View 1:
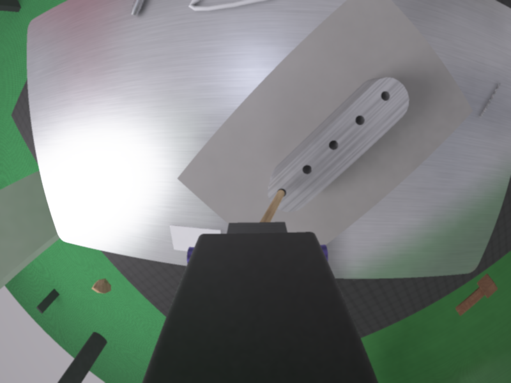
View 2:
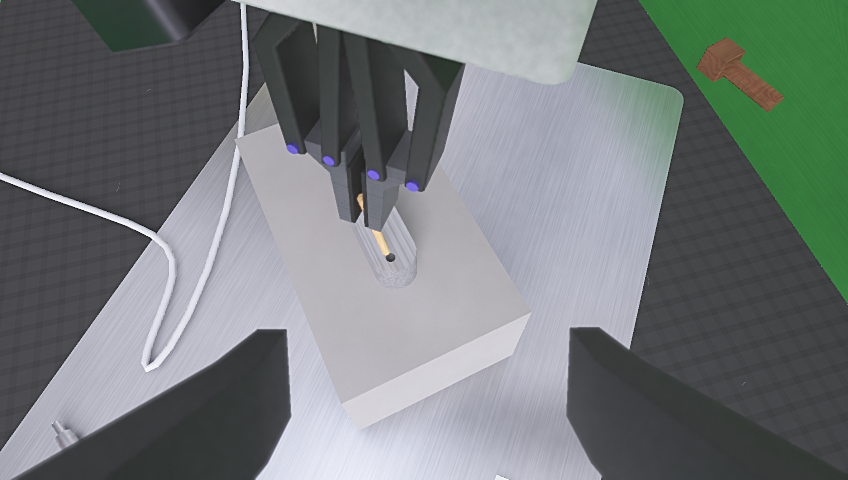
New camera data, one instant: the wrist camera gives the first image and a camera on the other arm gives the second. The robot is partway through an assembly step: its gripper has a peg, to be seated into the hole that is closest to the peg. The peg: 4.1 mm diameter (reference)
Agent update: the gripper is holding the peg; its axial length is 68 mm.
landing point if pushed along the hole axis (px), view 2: (386, 256)
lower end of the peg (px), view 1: (280, 193)
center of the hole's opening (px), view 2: (390, 257)

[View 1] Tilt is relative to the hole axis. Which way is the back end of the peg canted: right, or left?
It's canted left.
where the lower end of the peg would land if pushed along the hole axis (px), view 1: (281, 189)
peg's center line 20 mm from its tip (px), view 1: (272, 208)
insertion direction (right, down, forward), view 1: [0.13, -0.38, 0.92]
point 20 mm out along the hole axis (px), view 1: (280, 207)

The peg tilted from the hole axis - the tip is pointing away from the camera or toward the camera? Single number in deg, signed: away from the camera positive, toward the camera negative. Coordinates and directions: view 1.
0
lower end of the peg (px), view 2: (385, 251)
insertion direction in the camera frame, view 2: [0.01, 0.48, 0.88]
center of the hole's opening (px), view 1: (281, 192)
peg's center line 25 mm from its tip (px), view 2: (378, 234)

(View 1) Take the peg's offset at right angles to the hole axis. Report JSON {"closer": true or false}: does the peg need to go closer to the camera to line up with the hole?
{"closer": false}
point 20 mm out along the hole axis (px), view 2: (388, 239)
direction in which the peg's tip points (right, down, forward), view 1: [0.29, -0.35, 0.89]

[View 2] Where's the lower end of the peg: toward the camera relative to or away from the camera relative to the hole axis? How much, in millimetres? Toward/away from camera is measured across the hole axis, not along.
away, 1 mm
